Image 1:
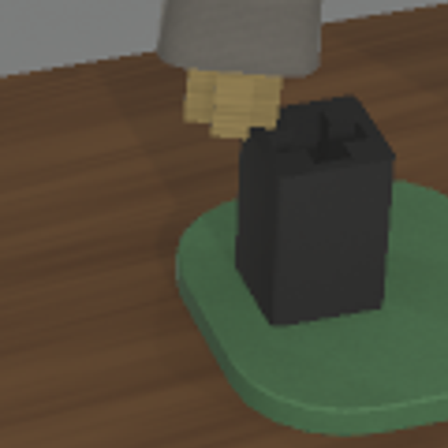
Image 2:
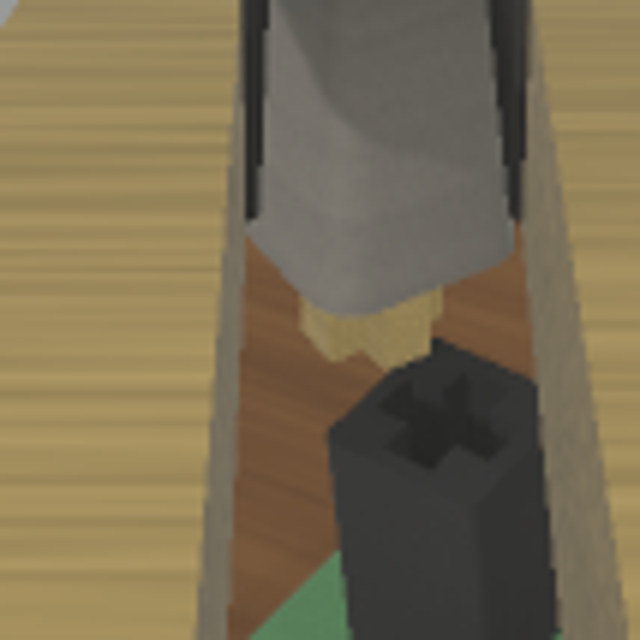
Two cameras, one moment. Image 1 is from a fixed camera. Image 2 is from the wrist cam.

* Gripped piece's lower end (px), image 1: [230, 116]
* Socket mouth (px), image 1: [317, 135]
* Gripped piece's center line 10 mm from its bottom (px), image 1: [240, 23]
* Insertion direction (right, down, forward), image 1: [0.02, 0.70, 0.71]
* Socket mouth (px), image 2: [449, 417]
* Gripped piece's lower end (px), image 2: [372, 326]
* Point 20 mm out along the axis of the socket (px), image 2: [426, 170]
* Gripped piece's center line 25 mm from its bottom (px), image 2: [374, 22]
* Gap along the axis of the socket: 2.2 mm
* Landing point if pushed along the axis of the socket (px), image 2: [374, 351]
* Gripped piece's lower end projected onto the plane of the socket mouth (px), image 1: [229, 135]
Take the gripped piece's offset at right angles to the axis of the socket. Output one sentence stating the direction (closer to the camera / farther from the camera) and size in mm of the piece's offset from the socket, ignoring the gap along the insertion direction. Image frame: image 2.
The piece is 7.4 mm farther from the camera.
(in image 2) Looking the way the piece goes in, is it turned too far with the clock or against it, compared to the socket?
With it
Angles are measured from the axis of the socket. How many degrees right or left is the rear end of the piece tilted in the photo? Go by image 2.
5.1° right.
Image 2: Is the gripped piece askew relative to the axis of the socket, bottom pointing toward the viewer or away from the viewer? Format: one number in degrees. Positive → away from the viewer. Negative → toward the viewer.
1.2
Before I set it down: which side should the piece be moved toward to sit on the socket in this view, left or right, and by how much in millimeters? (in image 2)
Right, 4.6 millimeters
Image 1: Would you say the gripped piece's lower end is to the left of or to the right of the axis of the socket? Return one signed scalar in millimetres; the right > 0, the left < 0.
-8.7
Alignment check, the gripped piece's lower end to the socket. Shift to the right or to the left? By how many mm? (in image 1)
Right, 8.7 mm
